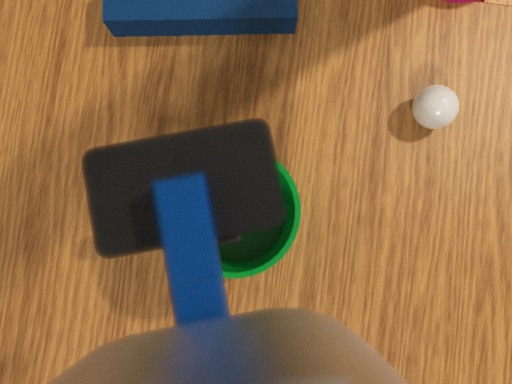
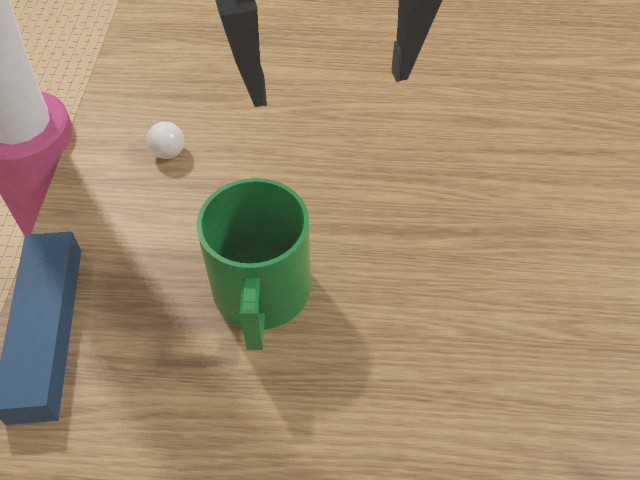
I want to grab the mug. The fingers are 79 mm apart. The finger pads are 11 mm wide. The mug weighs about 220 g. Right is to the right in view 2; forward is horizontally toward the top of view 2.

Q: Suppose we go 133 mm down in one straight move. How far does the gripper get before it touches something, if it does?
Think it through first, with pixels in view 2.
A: Path of the gripper's tip: (330, 88) to (329, 223)
Height above the table: 200 mm to 66 mm
Nothing is in the way.
Answer: All the way
